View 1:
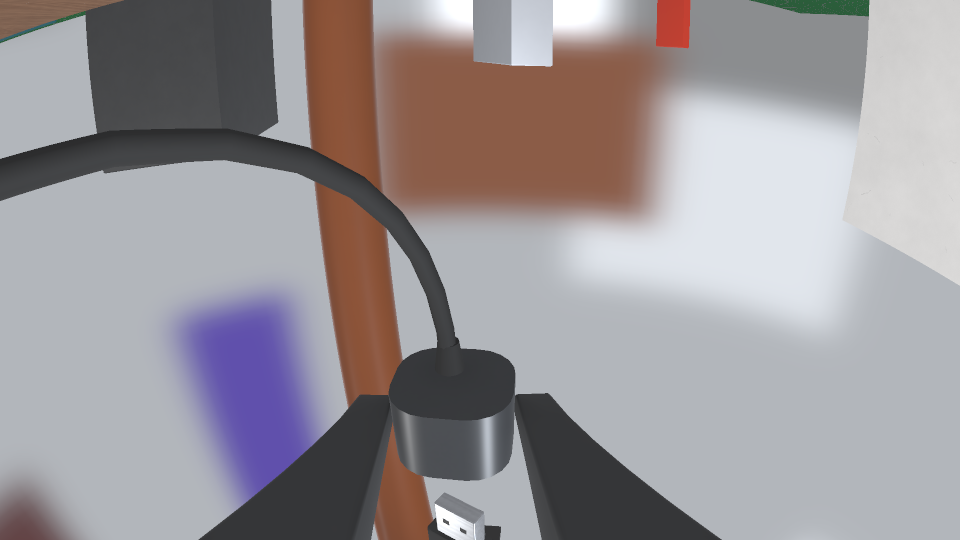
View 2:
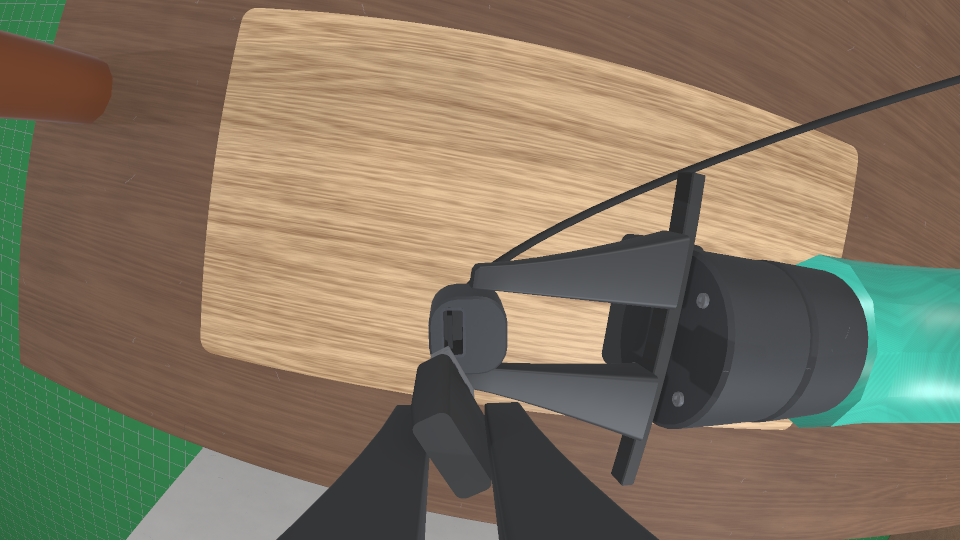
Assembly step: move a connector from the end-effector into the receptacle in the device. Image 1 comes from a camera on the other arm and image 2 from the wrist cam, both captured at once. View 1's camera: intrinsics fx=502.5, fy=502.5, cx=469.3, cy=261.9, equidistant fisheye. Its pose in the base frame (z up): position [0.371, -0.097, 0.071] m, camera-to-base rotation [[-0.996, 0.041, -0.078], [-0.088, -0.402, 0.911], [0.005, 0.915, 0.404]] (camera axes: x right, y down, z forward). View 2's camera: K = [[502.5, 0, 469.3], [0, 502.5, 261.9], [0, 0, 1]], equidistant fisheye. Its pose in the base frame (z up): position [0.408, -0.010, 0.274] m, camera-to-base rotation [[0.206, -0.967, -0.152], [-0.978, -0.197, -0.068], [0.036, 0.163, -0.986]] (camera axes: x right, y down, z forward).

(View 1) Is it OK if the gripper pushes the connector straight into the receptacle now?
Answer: No. Turn the connector 27 degrees clockwise, as seen from its tail end. Then push it straight in.
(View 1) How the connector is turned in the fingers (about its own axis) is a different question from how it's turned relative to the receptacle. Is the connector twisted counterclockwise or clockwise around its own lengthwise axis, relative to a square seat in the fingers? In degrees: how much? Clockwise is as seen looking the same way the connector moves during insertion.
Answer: Counterclockwise, 27 degrees
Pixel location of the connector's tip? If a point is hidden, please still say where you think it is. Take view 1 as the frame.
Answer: (458, 507)
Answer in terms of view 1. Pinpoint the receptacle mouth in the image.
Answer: (453, 428)
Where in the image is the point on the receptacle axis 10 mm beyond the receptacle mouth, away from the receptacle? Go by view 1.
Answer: (455, 461)
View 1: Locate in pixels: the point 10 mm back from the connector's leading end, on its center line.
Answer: (460, 530)
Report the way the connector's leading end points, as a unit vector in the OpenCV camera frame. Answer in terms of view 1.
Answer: [-0.03, -0.91, -0.40]
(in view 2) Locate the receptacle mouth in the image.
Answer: (453, 332)
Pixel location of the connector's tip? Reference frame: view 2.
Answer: (452, 372)
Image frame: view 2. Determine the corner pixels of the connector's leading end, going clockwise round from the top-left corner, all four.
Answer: (430, 354), (448, 345), (474, 389), (456, 397)
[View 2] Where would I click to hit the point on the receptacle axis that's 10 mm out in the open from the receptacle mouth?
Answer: (453, 345)
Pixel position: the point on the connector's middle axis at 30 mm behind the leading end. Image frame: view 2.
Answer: (452, 442)
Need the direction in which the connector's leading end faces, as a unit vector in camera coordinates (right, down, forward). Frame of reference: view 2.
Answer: [-0.03, -0.18, 0.98]
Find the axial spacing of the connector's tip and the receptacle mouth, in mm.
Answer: 27.1 mm
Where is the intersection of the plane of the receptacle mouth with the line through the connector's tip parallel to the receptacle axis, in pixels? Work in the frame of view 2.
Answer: (452, 333)
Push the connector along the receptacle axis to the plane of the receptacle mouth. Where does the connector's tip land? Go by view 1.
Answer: (453, 427)
